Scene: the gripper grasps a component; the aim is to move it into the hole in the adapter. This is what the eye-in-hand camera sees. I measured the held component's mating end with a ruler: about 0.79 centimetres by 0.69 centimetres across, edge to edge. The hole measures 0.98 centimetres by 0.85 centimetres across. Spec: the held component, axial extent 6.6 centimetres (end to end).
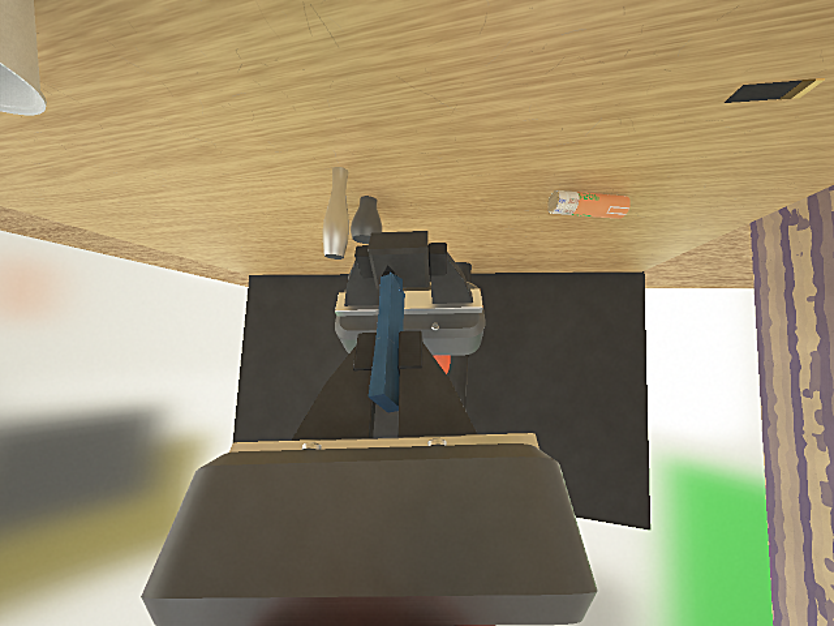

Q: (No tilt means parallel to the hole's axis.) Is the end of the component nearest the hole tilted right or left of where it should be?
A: left
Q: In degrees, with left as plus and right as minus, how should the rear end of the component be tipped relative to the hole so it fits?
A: +2°
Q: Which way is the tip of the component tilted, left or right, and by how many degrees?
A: Left, 2 degrees
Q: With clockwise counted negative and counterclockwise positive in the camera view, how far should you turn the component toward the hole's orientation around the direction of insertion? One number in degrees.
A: -19°
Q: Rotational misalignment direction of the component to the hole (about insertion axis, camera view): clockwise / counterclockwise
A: counterclockwise
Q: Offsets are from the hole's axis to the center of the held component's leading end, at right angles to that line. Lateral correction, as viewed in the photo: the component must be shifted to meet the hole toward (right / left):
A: Left
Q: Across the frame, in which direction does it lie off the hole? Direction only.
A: right
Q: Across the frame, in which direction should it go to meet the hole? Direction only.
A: left
